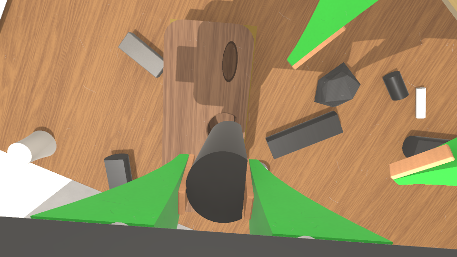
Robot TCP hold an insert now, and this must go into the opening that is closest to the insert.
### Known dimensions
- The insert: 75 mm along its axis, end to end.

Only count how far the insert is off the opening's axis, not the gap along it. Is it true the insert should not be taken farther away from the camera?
No
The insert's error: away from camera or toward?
Toward the camera.
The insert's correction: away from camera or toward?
Away from the camera.
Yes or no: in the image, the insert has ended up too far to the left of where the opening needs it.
No
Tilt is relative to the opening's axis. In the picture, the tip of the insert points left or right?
right
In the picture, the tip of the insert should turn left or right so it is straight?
left
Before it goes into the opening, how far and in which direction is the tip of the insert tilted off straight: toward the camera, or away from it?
5.9° away from the camera
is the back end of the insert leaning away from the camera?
no
